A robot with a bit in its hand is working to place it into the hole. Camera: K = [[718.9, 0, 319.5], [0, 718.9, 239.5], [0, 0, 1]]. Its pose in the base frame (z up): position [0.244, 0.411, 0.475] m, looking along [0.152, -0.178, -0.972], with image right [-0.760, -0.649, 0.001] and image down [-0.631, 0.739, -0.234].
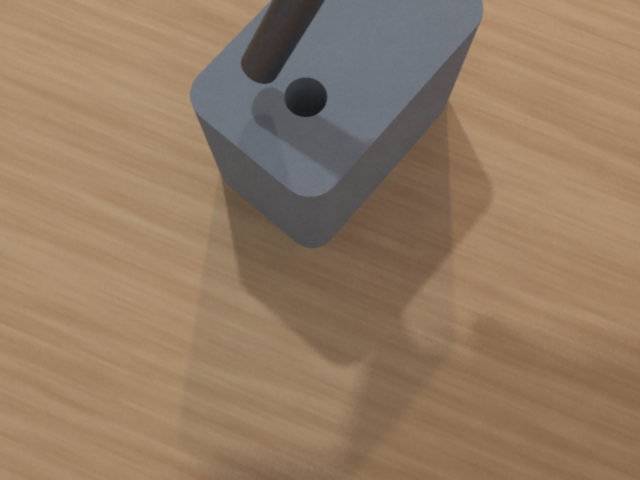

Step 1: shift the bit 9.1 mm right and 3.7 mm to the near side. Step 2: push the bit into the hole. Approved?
Not yet. Swing the bit's top 25° left and 9° to the near side, pivoting on its bottom. Then make that move, and push it straight in.
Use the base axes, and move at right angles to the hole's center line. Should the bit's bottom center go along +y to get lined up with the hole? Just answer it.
no
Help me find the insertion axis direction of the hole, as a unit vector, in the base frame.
[0.00, 0.00, -1.00]
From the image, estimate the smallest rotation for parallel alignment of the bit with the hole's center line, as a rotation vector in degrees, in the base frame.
[-24, 11, 0]
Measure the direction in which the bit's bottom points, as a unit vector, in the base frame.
[0.19, 0.41, -0.89]
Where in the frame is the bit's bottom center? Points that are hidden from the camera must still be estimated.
(258, 69)
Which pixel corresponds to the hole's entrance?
(305, 97)
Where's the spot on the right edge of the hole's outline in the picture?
(327, 94)
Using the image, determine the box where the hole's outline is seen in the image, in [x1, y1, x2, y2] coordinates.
[284, 77, 327, 117]
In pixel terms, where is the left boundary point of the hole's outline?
(284, 99)
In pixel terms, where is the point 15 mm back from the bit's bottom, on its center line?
(285, 21)
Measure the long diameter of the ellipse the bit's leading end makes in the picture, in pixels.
32
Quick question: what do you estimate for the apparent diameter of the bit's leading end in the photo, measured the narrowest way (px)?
24
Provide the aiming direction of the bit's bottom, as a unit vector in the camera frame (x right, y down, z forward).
[-0.41, 0.39, 0.83]
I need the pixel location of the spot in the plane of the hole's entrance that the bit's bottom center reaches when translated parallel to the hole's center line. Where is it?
(261, 85)
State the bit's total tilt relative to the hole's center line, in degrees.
27
